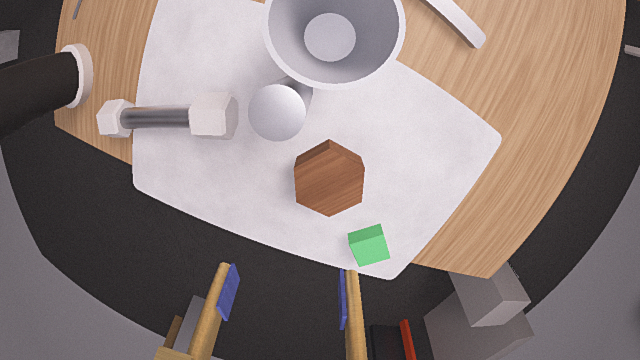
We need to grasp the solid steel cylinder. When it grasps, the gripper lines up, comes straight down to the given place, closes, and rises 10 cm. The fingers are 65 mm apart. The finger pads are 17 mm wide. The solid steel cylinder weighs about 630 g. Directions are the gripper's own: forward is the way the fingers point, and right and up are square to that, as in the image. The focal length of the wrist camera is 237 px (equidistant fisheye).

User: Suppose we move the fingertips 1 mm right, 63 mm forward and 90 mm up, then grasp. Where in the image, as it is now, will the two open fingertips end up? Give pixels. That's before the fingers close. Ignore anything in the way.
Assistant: [245, 107] and [342, 106]

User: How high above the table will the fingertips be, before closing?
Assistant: 67 mm

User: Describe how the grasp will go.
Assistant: It's held firmly, and lifts cleanly.

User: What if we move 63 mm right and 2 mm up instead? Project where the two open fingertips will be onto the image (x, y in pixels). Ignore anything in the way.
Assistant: [335, 274] and [432, 269]

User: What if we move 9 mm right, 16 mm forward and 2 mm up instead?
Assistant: [256, 252] and [351, 255]
